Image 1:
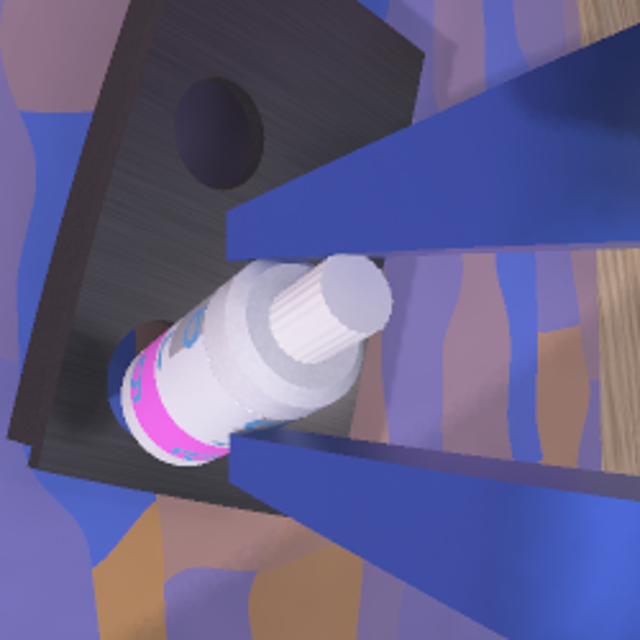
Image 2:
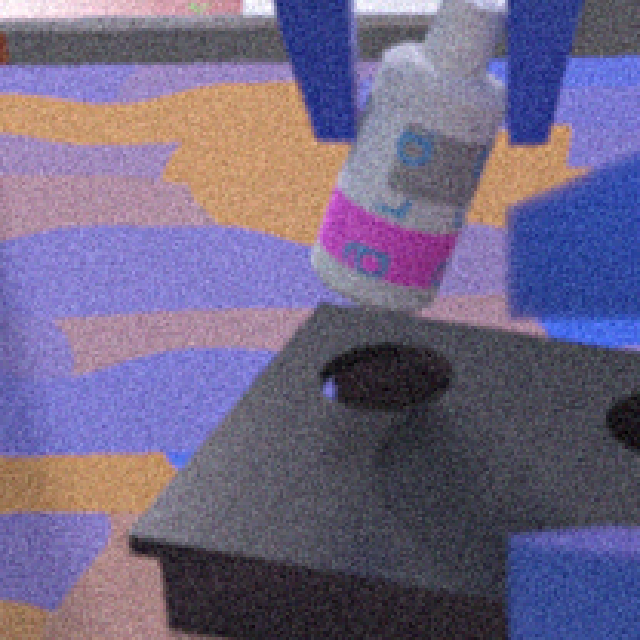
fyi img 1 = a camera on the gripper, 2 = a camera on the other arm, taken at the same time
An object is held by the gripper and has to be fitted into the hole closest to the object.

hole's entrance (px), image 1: [159, 381]
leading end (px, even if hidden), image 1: [176, 406]
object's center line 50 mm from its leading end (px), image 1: [343, 300]
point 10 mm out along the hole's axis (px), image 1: [191, 385]
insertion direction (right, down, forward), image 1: [-0.71, -0.03, 0.70]
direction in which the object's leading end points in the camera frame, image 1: [-0.56, 0.33, 0.77]
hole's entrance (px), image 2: [387, 375]
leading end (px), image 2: [368, 289]
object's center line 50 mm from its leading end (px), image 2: [471, 15]
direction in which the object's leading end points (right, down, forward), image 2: [-0.39, 0.86, 0.33]
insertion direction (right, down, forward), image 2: [-0.05, 0.85, 0.53]
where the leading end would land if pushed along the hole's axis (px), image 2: [372, 358]
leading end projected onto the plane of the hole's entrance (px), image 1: [133, 399]
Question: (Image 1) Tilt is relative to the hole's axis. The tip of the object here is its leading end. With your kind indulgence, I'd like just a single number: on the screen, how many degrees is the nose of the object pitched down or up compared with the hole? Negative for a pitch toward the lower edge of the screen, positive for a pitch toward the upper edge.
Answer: -19°
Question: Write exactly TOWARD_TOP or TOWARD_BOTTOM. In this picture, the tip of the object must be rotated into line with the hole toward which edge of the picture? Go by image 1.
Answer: TOWARD_TOP
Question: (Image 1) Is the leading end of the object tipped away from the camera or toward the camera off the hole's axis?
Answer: away
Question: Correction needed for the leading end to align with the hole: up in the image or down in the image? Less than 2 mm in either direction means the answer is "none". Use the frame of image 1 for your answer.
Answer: up
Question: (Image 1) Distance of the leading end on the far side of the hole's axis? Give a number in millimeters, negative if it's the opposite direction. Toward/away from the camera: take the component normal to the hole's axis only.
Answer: -5.1
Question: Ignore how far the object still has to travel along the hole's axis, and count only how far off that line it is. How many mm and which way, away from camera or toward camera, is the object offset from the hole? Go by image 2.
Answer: 6.0 mm away from the camera.
